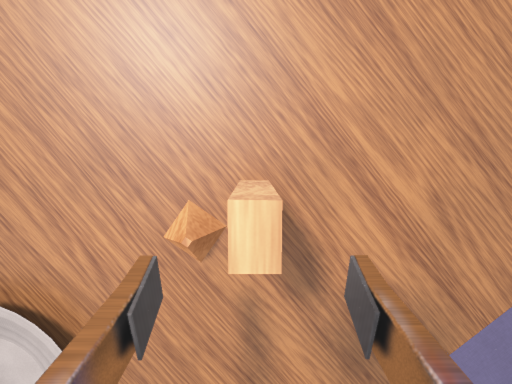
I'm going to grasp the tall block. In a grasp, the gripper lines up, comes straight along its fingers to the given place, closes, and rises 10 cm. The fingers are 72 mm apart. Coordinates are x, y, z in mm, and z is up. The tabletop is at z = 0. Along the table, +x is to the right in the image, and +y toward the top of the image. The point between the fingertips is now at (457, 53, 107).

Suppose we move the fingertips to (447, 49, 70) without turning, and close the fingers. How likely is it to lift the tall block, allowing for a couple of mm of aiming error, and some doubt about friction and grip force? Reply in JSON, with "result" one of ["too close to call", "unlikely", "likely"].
{"result": "too close to call"}

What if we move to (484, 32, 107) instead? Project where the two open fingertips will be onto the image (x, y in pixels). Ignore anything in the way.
(230, 328) and (413, 328)

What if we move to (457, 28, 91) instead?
(172, 318) and (334, 318)
